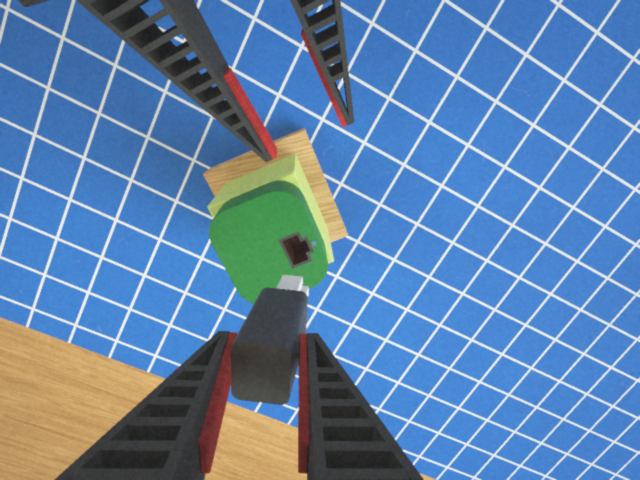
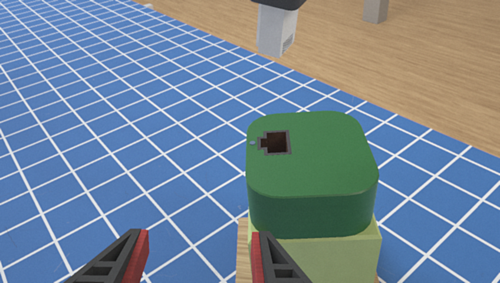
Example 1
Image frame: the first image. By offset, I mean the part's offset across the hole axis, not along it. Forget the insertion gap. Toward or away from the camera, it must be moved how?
Toward the camera

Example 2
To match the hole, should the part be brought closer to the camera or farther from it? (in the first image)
Closer

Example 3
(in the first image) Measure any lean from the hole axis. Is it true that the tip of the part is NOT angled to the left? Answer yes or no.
yes

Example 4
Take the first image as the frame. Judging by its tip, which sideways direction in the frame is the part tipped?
Right

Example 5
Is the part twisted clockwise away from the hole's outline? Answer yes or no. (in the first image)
Yes

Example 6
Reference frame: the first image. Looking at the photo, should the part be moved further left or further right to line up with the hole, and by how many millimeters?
Further right, 0.7 mm

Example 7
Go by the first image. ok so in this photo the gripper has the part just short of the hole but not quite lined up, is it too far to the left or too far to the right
too far to the left

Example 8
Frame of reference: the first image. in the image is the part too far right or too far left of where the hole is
too far left
